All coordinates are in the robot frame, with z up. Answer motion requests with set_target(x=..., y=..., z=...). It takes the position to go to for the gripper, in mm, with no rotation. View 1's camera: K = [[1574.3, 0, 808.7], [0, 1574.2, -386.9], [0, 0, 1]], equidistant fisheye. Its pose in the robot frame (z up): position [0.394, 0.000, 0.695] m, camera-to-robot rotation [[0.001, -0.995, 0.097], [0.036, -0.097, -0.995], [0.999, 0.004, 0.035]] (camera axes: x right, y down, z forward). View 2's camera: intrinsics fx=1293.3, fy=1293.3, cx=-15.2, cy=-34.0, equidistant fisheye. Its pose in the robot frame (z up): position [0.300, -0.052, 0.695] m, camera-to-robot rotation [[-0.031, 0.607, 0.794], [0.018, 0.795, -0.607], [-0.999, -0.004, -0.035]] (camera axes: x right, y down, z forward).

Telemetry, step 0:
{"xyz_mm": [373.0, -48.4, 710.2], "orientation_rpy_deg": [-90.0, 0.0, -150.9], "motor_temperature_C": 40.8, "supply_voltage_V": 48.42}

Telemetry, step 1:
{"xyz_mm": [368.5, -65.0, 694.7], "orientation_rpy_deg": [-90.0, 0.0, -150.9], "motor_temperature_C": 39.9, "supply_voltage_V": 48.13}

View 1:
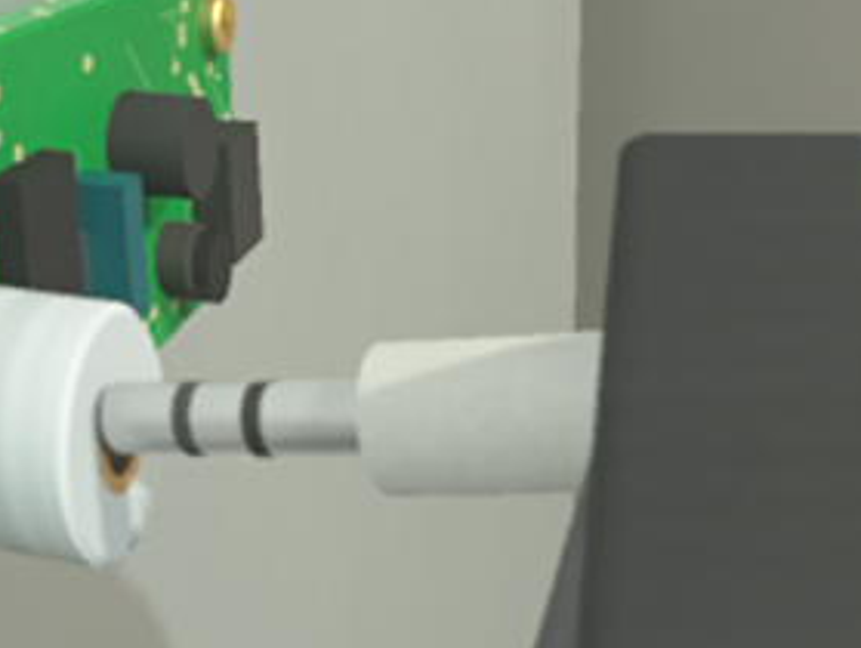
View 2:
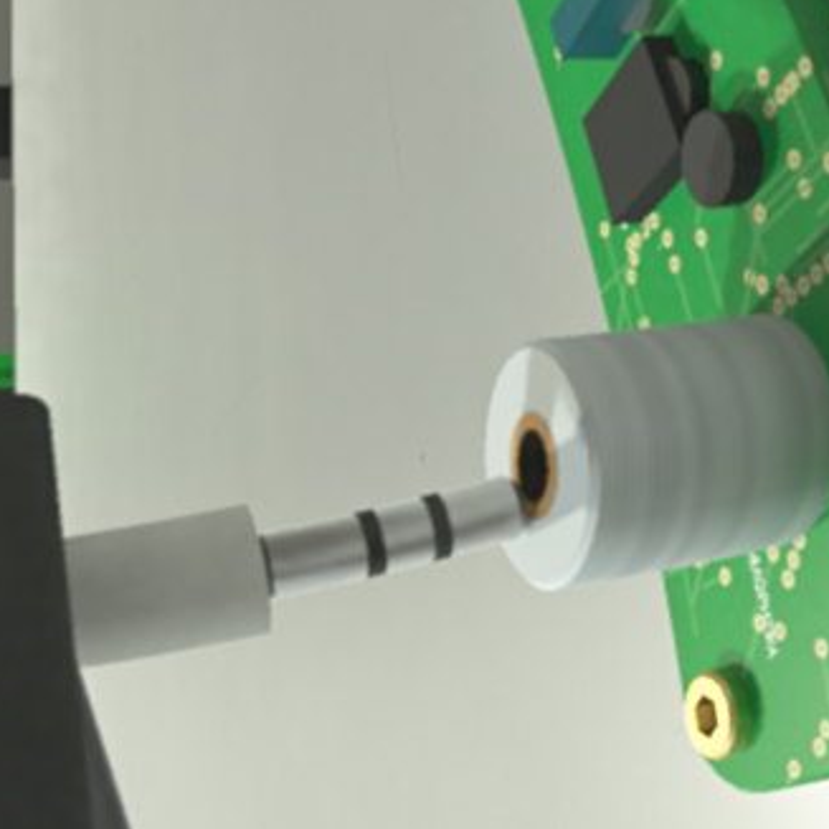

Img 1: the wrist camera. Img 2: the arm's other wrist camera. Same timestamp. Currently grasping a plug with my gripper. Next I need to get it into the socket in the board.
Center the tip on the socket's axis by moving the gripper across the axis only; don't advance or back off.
set_target(x=366.7, y=-66.6, z=694.7)
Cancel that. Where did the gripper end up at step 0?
[373.0, -48.4, 710.2]
